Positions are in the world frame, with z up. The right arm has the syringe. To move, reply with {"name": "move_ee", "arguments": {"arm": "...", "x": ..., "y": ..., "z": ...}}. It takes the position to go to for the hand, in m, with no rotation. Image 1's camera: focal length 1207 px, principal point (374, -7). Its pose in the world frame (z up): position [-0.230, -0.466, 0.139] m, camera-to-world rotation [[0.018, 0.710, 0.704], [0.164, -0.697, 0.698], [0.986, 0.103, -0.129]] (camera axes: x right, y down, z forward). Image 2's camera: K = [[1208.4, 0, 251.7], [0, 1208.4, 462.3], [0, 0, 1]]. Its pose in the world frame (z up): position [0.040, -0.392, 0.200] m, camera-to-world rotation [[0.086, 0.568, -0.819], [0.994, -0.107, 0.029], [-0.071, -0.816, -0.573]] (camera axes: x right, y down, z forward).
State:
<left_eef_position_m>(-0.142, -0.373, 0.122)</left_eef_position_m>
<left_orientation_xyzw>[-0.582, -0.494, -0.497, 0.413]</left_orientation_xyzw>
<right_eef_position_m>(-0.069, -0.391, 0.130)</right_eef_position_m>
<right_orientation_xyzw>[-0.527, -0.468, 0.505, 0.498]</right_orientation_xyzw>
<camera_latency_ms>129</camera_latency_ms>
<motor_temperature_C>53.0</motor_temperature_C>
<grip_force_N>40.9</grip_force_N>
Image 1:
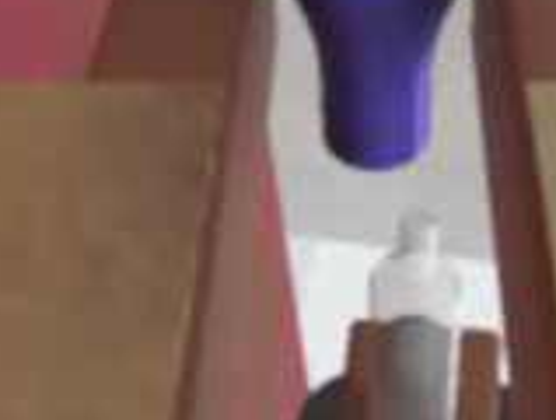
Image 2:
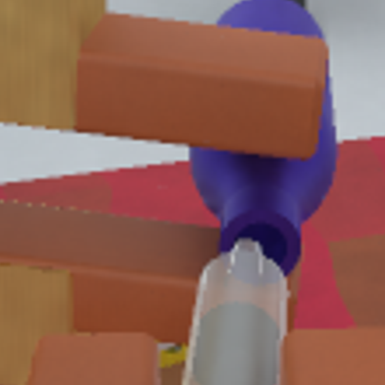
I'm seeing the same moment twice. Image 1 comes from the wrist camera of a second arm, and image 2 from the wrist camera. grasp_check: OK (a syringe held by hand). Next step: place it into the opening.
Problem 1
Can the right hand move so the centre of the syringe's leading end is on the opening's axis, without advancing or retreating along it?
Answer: {"name": "move_ee", "arguments": {"arm": "right", "x": -0.069, "y": -0.390, "z": 0.125}}
